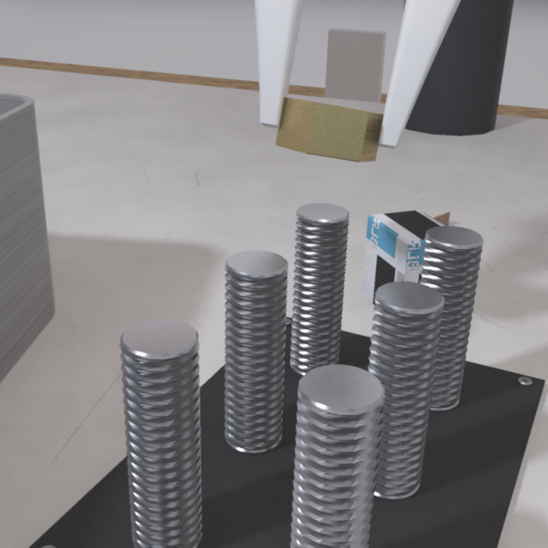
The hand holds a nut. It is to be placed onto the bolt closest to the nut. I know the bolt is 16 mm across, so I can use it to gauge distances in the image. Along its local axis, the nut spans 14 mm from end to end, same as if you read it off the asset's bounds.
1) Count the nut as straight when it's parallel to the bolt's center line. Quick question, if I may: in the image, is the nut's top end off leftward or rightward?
It is off 7.2° rightward.
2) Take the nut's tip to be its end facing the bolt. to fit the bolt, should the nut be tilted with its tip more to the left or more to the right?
right
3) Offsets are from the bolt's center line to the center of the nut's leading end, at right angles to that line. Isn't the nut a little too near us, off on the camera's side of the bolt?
No
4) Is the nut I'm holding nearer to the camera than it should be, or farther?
It's farther than it should be.
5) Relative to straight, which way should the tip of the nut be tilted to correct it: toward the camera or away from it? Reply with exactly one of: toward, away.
away
